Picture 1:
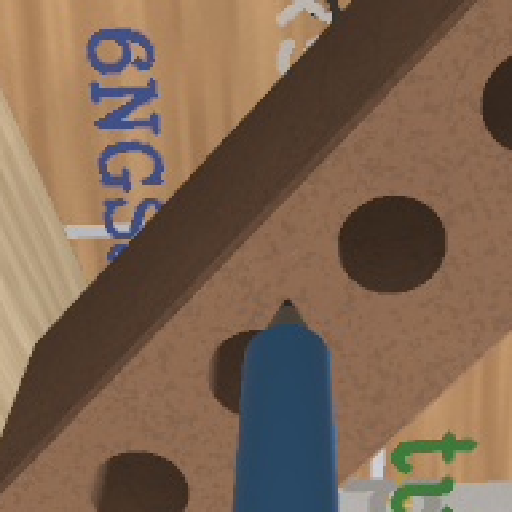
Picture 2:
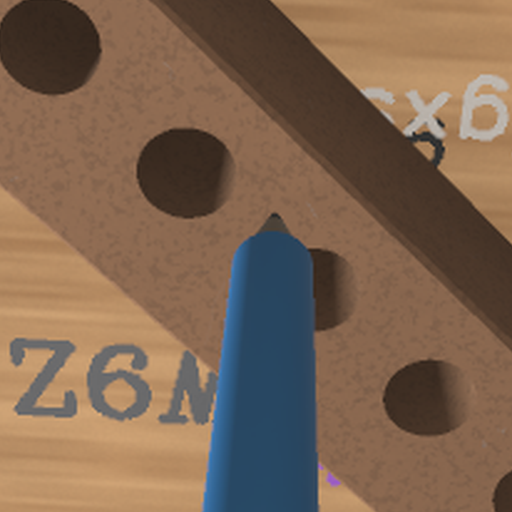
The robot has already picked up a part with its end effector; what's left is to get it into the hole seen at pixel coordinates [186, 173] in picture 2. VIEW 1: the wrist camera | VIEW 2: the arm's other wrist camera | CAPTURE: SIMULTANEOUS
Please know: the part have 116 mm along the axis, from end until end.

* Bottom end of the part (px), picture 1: (287, 302)
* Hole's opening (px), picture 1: (259, 375)
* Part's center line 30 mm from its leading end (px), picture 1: (286, 436)
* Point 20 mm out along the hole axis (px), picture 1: (258, 463)
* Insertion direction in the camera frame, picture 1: [0.00, -0.38, 0.93]
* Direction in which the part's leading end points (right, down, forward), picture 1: [0.02, -0.37, 0.93]
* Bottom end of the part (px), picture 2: (275, 215)
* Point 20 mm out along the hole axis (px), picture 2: (170, 242)
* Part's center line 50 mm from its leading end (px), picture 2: (263, 446)
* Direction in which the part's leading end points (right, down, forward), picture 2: [0.02, -0.33, 0.94]
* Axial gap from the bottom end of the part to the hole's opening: 3.2 mm
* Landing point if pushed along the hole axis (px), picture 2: (275, 205)
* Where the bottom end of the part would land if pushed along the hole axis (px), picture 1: (287, 290)

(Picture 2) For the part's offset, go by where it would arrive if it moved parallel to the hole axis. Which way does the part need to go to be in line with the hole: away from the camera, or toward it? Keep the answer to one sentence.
It needs to go toward the camera.

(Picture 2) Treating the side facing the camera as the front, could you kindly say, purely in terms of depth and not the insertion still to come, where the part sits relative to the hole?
Behind it

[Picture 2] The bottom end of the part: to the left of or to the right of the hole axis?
Right

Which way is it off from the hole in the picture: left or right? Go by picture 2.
Right

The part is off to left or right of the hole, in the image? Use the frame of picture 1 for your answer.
Right

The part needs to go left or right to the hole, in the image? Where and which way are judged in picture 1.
Left
